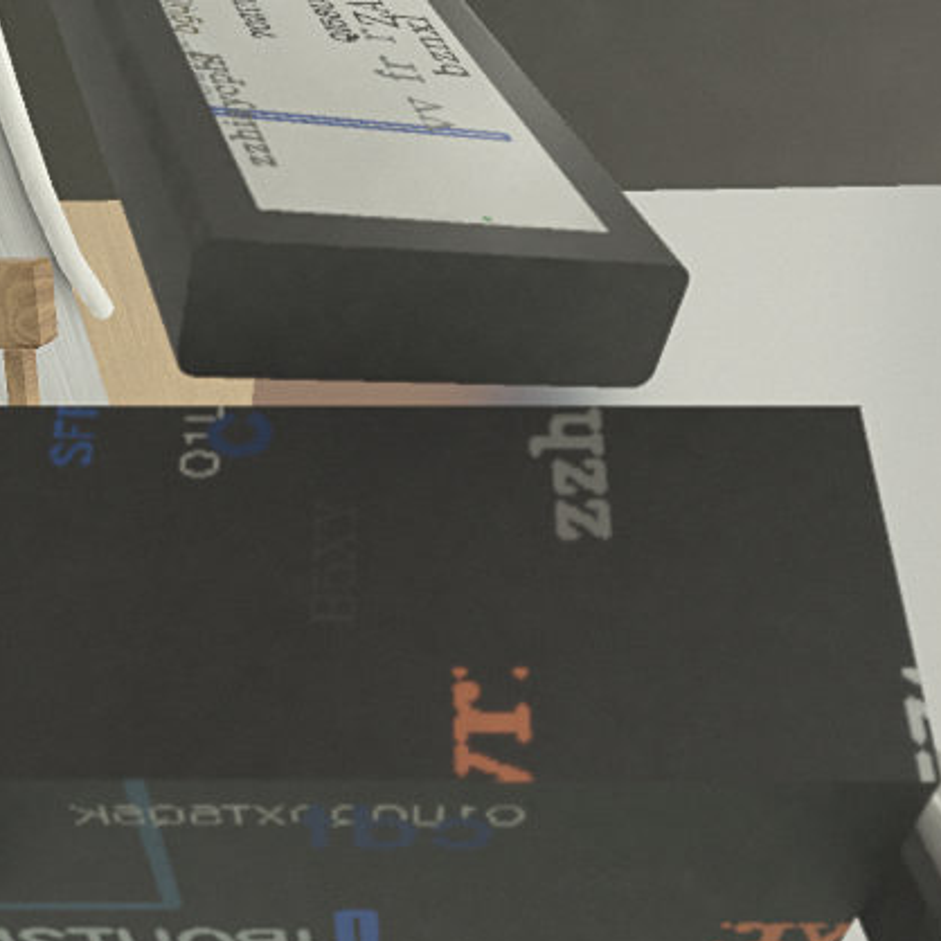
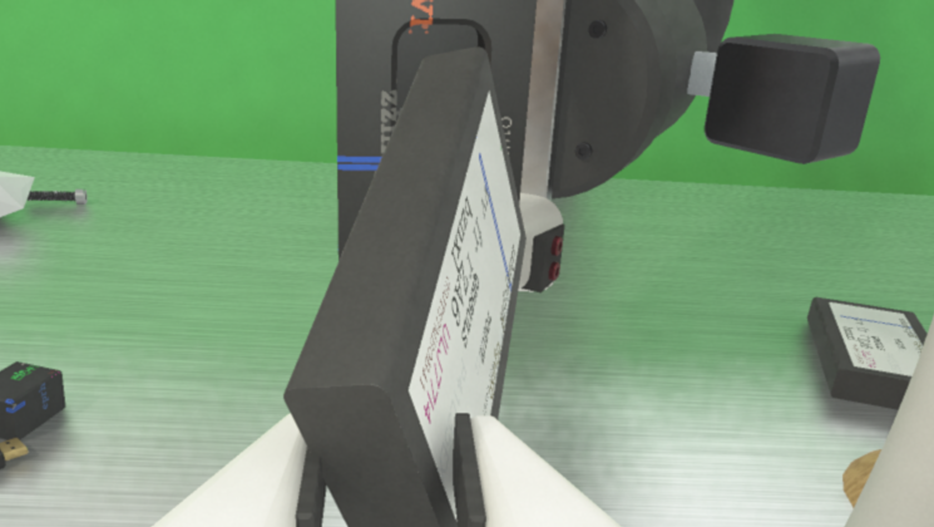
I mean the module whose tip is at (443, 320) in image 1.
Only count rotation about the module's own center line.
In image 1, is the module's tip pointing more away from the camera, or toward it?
Toward
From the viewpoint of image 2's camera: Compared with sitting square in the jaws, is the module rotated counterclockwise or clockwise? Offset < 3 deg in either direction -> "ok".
Counterclockwise
